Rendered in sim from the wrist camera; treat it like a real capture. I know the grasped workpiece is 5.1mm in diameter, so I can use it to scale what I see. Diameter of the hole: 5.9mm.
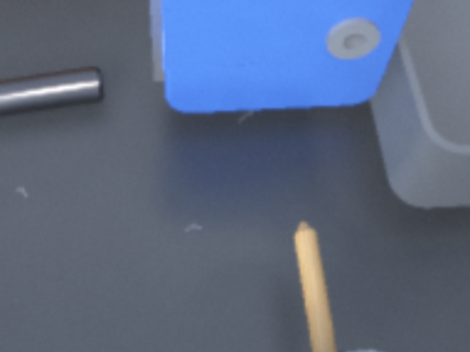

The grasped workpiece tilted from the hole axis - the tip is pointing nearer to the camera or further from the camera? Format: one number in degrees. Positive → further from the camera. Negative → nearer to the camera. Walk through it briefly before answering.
If it were straight, the grasped workpiece would be seen about 67° from end-on
It's seen about 65° from end-on
Its rear end leans 67 - 65 = 2° nearer to the camera, so its tip points further from the camera
So: 2

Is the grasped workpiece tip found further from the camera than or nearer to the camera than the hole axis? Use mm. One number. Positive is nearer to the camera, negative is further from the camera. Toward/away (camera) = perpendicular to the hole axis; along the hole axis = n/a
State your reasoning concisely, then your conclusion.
Tip at (303, 223), hole at (354, 41)
Gap along the axis ≈ 39.3 mm
Pushed straight in, it lands at (277, 89)
Its miss has a component of 27.8 px further from the camera
Scale that way ≈ 2.37 px/mm
Offset = 27.8 / 2.37 = 11.7 mm
So: -11.7

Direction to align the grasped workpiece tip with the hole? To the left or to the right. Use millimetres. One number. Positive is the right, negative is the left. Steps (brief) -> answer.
Tip at (303, 223), hole at (354, 41)
Gap along the axis ≈ 39.3 mm
Pushed straight in, it lands at (277, 89)
Its miss has a component of 86.0 px to the left
Scale that way ≈ 3.85 px/mm
Offset = 86.0 / 3.85 = 22.3 mm
So: 22.3

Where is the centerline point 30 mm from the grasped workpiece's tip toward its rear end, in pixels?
(323, 346)

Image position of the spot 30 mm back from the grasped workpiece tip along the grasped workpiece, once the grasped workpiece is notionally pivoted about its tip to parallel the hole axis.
(323, 347)

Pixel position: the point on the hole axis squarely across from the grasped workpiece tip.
(394, 179)
